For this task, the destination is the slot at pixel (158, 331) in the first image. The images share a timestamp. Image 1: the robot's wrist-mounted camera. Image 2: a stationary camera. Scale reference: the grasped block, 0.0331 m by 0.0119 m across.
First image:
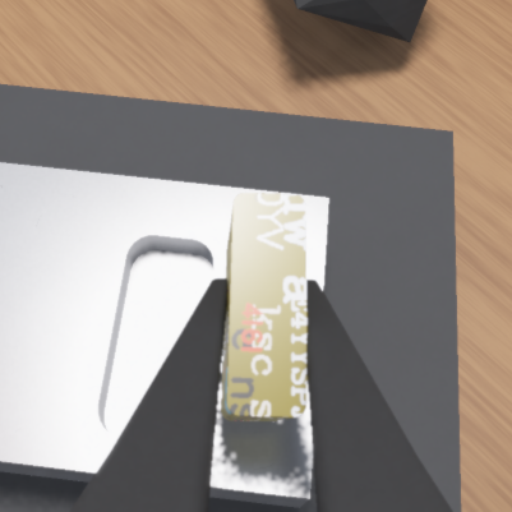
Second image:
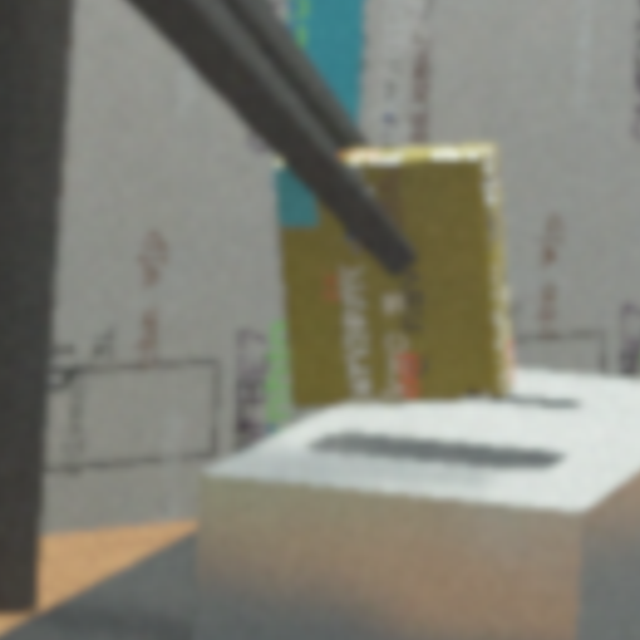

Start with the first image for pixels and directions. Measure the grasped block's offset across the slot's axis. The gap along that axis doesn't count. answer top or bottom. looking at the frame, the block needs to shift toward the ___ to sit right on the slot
top
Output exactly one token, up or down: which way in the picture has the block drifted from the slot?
down
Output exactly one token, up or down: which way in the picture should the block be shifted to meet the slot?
up
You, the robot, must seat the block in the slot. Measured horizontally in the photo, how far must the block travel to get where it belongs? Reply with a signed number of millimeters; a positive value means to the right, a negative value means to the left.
-19.6 mm
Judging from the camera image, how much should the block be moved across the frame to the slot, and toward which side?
19.6 mm toward the left
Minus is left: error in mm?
19.6 mm
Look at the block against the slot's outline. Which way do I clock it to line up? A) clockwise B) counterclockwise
A
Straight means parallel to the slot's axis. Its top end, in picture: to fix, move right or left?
left
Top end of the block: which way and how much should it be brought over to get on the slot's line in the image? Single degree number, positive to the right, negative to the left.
-2.3°
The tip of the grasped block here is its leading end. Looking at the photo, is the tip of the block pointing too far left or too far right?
It's pointing too far left.
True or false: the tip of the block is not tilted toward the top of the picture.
False
